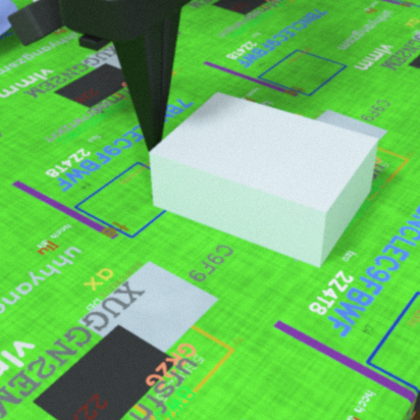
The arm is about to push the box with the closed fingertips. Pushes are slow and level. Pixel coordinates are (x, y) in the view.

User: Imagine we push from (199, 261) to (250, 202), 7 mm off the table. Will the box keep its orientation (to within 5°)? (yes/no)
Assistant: yes
